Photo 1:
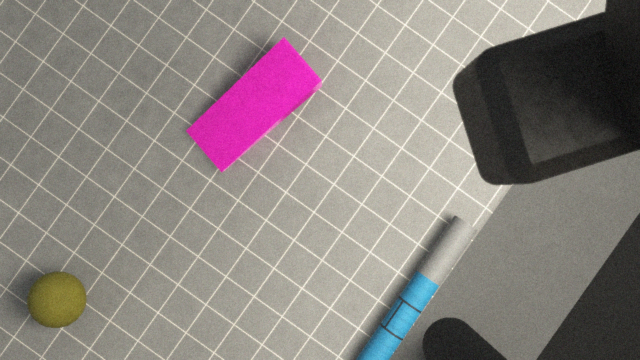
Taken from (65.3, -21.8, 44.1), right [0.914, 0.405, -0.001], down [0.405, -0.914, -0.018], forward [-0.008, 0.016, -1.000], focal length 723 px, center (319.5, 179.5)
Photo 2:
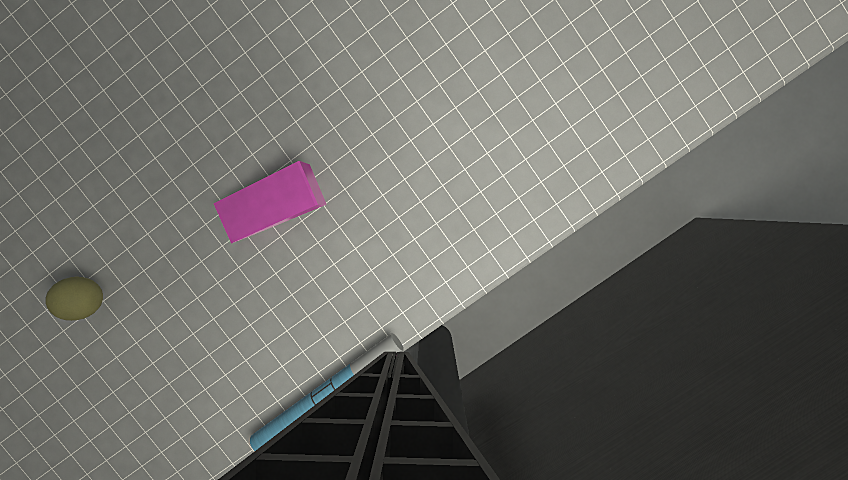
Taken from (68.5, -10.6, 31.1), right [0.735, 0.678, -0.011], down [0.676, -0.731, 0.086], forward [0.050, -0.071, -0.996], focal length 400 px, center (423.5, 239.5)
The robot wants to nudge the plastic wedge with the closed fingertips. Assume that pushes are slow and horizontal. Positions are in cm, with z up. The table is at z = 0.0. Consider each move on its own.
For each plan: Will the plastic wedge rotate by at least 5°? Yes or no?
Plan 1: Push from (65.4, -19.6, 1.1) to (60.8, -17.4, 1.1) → Yes
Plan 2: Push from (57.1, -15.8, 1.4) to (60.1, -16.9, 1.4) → Yes
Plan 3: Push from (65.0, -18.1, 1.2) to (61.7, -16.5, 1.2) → Yes
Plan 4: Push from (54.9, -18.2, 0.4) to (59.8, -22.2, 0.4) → Yes
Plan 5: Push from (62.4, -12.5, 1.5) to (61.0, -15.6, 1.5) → No
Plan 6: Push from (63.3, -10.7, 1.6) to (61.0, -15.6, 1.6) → No
